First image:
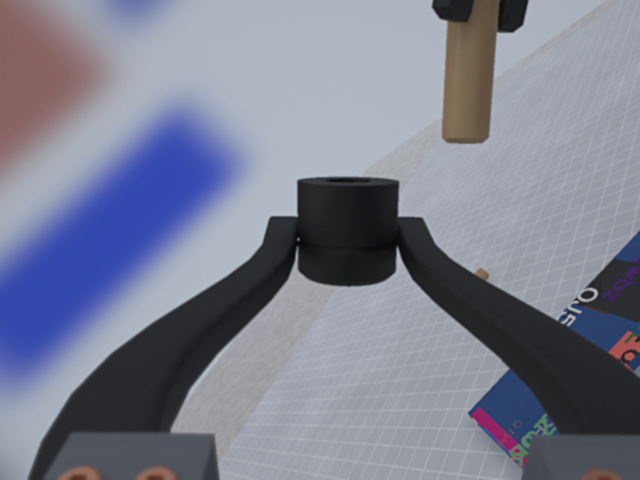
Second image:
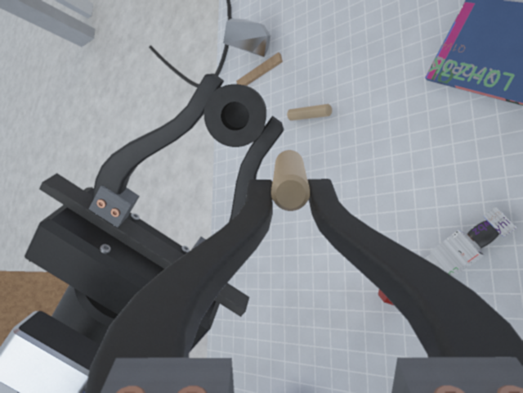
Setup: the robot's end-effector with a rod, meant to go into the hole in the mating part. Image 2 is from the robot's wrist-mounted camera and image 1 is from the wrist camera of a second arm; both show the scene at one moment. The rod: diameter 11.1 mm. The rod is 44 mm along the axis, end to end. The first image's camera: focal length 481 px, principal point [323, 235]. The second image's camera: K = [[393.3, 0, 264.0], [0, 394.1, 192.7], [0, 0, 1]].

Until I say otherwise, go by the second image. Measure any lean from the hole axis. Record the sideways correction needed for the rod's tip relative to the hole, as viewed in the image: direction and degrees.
Left, 1.7°
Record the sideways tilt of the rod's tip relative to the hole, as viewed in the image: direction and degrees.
Right, 1.7°
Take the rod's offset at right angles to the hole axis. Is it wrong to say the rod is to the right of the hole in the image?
No
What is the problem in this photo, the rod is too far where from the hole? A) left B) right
B
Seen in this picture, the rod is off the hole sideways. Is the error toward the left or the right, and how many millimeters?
Toward the right, 21.9 mm
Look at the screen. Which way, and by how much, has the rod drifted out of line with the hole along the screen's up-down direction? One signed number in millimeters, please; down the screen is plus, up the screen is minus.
+17.5 mm
